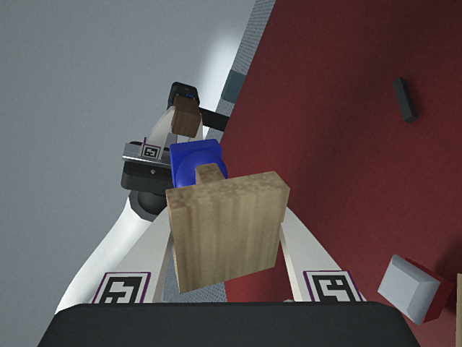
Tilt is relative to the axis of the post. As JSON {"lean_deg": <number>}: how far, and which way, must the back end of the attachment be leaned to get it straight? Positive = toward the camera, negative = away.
{"lean_deg": -3}
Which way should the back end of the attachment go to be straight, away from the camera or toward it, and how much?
Away from the camera, 3 degrees.
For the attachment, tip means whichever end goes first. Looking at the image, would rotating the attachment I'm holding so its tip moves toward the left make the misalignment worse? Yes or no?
Yes
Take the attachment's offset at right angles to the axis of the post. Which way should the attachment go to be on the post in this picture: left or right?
left
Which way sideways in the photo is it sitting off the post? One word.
right
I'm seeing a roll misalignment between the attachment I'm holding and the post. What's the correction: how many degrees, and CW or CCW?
18° CW
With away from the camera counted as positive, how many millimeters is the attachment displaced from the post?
-5.6 mm
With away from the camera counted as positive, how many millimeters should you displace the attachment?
5.6 mm
